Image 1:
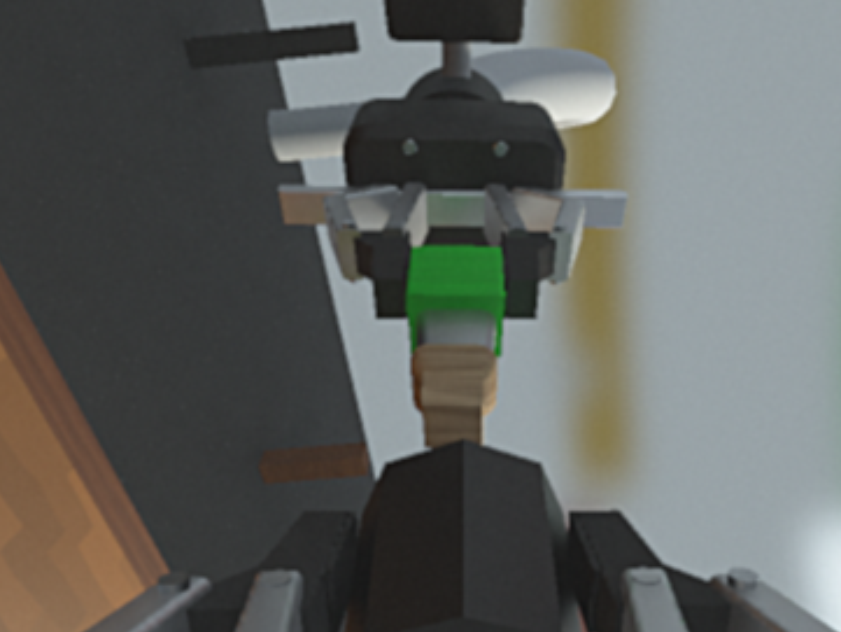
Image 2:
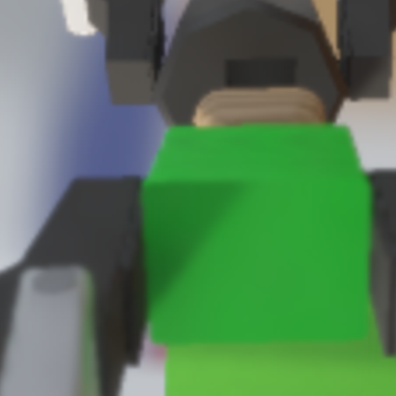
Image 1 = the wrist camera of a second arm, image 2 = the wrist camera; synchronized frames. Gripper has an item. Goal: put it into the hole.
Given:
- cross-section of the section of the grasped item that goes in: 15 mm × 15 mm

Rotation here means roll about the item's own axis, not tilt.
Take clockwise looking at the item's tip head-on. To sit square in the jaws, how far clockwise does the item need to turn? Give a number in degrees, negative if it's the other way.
1
